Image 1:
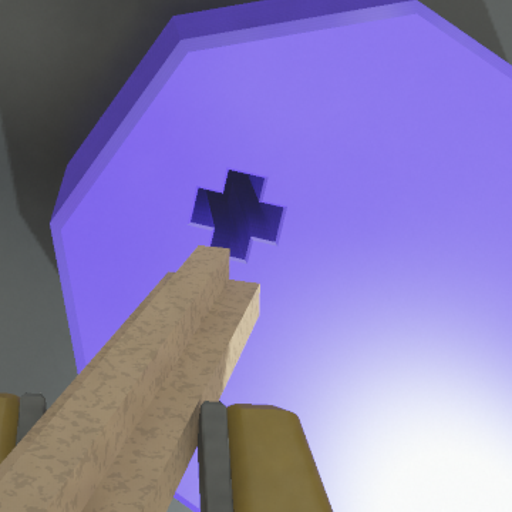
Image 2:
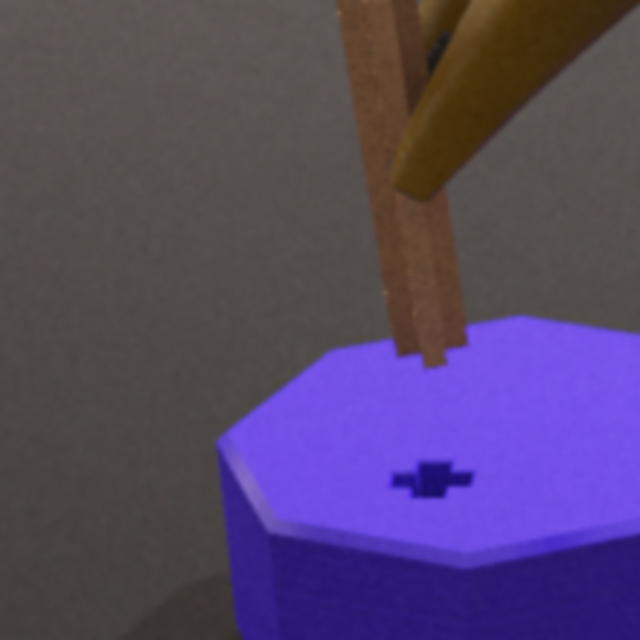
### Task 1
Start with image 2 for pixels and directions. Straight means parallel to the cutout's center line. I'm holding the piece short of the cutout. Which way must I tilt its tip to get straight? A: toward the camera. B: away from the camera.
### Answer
A
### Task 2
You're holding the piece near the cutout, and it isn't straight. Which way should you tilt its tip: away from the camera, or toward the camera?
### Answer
toward
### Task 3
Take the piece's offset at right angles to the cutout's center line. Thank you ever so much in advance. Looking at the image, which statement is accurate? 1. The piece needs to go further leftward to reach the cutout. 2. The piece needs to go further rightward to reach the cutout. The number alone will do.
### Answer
1
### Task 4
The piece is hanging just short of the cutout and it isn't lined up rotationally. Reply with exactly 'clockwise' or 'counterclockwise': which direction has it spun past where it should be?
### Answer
counterclockwise
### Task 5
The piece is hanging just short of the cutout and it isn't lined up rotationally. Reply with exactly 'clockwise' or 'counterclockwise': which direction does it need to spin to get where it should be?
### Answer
clockwise
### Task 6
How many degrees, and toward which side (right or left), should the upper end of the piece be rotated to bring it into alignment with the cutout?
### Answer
3° to the right
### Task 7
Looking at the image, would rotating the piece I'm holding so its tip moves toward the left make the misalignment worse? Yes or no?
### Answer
No
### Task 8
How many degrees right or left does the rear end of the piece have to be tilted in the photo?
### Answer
3° right.
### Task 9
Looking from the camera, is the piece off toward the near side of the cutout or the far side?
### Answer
Near side
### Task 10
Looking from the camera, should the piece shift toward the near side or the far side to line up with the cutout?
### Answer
Far side
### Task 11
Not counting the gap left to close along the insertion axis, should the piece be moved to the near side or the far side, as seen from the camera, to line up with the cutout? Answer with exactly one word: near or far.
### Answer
far
